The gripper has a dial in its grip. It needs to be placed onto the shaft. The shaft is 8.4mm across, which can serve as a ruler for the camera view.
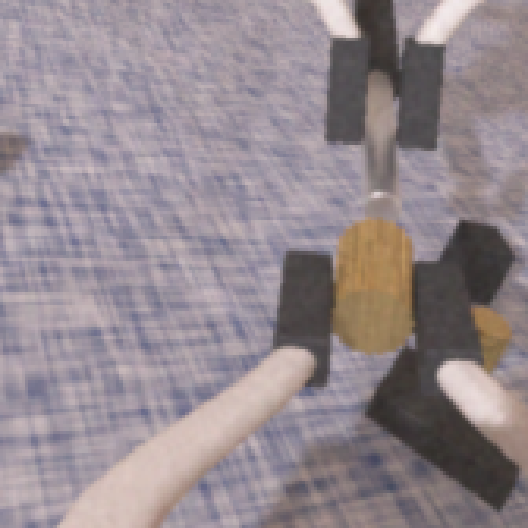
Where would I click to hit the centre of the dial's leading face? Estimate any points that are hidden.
[375, 248]
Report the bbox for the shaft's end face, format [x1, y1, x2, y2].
[364, 196, 398, 226]
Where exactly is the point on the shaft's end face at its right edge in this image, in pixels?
[398, 211]
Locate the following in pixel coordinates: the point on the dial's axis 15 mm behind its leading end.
[372, 304]
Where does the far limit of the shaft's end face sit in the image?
[381, 226]
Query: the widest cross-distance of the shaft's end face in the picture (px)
35 px
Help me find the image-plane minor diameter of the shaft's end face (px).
30 px
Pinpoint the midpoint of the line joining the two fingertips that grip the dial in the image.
[371, 276]
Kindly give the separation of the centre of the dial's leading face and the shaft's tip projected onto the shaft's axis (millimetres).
12.0 mm
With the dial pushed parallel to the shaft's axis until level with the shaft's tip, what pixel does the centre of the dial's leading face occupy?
[374, 213]
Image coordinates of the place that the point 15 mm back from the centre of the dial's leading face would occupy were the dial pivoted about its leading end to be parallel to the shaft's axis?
[376, 299]
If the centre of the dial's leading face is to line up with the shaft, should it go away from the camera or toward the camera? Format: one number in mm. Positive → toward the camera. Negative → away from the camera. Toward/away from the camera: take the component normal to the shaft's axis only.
0.5
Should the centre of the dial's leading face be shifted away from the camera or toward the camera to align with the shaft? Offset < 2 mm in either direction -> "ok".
ok
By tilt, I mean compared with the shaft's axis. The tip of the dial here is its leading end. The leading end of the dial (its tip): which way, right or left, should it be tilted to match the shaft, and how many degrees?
Left, 3°
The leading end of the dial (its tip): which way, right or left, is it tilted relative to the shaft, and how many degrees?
Right, 3°
